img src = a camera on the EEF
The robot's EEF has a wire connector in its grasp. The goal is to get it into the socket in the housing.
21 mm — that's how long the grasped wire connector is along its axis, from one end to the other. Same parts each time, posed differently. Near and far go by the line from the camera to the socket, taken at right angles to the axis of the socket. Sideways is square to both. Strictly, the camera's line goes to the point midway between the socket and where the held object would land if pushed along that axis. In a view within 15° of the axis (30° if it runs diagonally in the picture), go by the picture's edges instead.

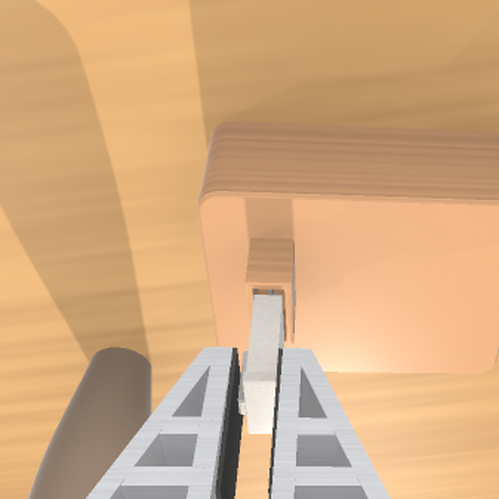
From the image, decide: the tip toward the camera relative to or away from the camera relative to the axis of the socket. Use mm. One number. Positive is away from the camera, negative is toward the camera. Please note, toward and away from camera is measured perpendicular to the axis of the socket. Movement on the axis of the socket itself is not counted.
0.0
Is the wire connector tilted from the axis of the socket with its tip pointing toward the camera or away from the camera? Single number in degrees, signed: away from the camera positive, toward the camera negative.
0.0
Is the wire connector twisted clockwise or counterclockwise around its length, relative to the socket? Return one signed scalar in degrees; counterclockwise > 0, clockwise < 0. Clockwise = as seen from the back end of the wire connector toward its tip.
0.0
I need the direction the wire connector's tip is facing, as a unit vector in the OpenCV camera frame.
[-0.05, -0.75, 0.66]

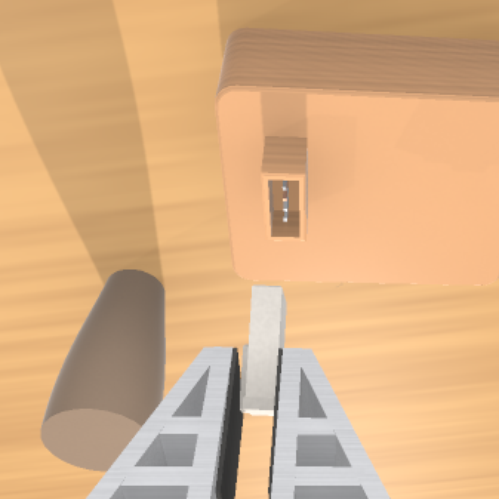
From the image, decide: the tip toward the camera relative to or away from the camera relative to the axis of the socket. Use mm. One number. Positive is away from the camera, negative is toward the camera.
1.3
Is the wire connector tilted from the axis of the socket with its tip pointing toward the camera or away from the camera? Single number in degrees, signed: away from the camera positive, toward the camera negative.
-33.5
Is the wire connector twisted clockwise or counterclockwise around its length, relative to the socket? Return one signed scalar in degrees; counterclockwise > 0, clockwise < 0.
0.0
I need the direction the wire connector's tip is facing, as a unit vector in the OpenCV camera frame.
[0.03, -0.99, 0.14]

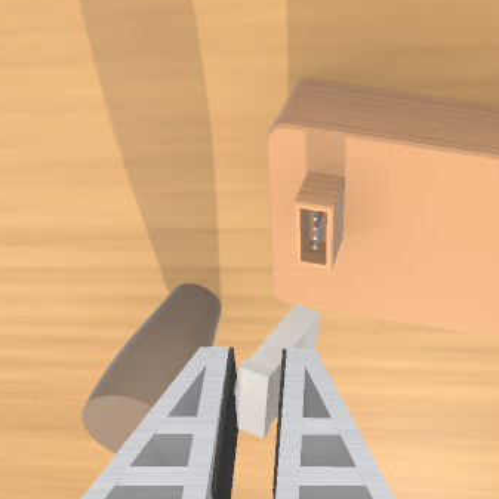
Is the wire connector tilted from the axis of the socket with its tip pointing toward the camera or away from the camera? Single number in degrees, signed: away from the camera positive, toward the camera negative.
1.1
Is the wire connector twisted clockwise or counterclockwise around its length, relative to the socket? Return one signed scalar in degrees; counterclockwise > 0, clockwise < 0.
-4.1
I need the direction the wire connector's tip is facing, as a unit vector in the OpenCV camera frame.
[0.35, -0.57, 0.74]

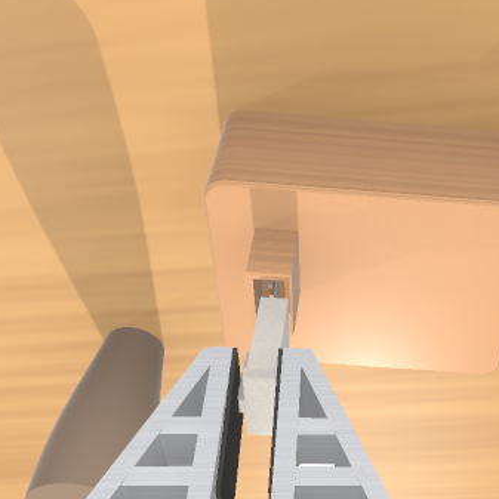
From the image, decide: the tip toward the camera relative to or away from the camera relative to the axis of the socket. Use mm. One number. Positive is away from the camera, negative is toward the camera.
1.1
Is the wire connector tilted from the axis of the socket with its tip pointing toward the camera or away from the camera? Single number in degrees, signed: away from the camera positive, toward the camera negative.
4.9
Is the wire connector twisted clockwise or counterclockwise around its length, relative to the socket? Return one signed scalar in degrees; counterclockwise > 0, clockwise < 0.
0.0
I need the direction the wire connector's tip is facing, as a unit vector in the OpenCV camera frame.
[0.00, -0.70, 0.71]
